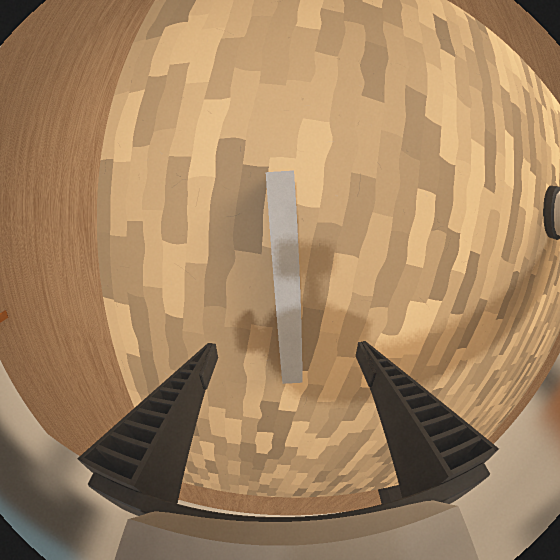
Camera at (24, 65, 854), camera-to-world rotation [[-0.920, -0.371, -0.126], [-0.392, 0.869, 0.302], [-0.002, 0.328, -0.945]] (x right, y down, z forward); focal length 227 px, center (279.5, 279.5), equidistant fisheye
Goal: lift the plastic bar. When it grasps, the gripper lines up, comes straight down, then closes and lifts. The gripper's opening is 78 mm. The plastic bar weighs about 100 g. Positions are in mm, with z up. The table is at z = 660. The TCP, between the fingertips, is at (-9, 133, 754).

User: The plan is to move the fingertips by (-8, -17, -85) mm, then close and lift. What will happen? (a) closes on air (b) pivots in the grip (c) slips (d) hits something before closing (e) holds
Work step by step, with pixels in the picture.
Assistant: Open fingertips: (255, 279) and (344, 278)
Their height above the table: 8 mm
Way in: clear.
The fingers overlap it by 21 mm from their tips.
Width at the pads: 20 mm
Once gripped, the pads press on it head-on.
Weight: about 100 g
Center of mass: (287, 289), 7 mm horizontally from the middle of where it's gripped
The pads can hold that.
Answer: e
